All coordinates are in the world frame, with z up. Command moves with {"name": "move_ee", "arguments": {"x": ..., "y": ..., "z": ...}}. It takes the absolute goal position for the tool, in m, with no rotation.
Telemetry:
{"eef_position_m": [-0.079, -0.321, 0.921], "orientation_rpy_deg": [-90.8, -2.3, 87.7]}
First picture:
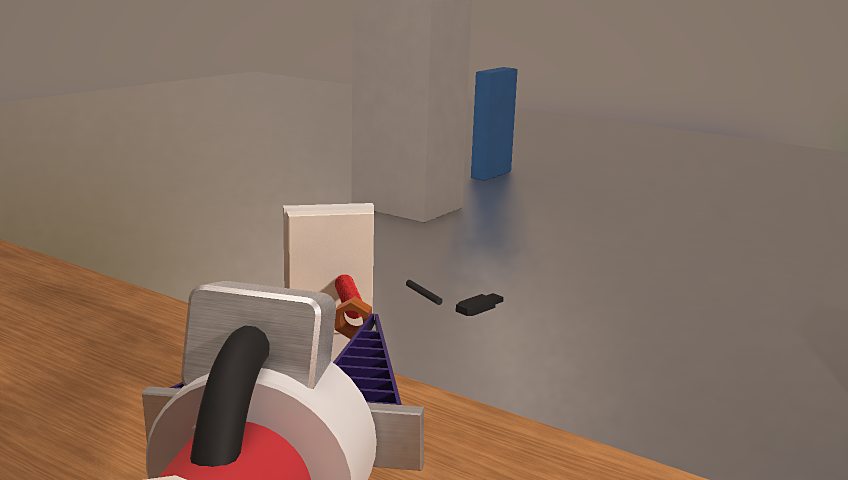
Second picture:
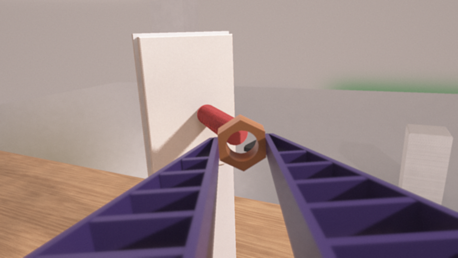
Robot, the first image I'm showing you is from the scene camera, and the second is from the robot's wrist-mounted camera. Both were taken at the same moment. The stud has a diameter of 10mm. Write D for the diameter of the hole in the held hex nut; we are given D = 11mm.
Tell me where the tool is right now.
[-0.079, -0.321, 0.921]
